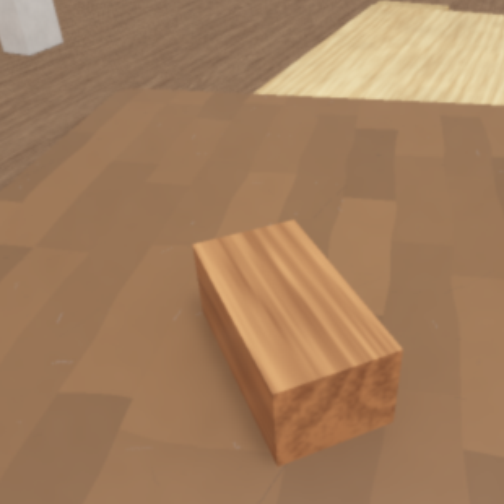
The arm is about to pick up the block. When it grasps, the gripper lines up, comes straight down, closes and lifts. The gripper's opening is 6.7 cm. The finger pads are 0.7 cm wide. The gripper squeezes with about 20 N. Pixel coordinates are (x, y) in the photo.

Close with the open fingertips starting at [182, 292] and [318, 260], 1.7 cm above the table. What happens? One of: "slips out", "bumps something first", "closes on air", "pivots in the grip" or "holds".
holds
